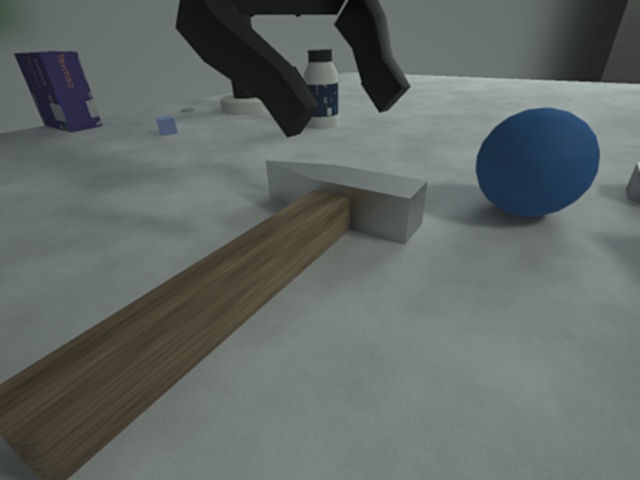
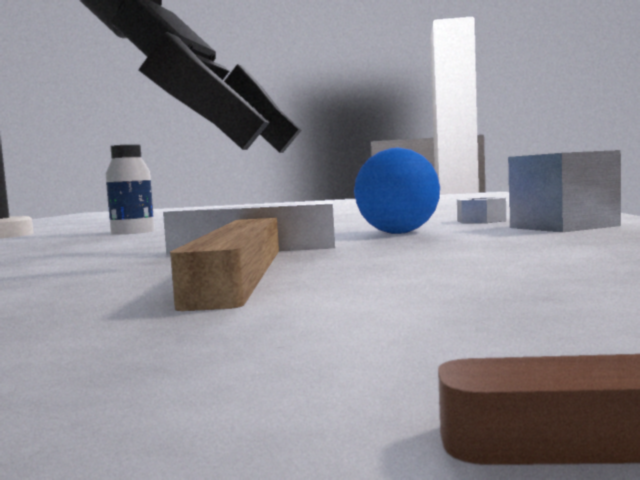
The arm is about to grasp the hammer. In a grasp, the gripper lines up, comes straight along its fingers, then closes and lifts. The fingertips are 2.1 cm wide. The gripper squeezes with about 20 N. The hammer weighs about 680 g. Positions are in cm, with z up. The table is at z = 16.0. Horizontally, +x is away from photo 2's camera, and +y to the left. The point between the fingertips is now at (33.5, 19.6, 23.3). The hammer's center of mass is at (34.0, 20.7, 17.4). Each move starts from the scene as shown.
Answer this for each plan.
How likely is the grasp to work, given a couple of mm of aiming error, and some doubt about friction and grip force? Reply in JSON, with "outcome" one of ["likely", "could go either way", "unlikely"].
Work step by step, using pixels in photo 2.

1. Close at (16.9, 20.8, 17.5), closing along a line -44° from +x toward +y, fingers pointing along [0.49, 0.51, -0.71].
Open fingertips: (146, 278) and (281, 254)
Their height above the table: 1.5 cm
Way in: clear.
The fingers overlap it by 1.2 cm from their tips.
They meet a corner or a slope.
That's too steep for friction to hold.
Answer: {"outcome": "unlikely"}

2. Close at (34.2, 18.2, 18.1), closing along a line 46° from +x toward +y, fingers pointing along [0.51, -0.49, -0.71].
Open fingertips: (269, 216) and (336, 217)
Their height above the table: 2.1 cm
Way in: a finger hits the hammer at (242, 208).
Answer: {"outcome": "unlikely"}
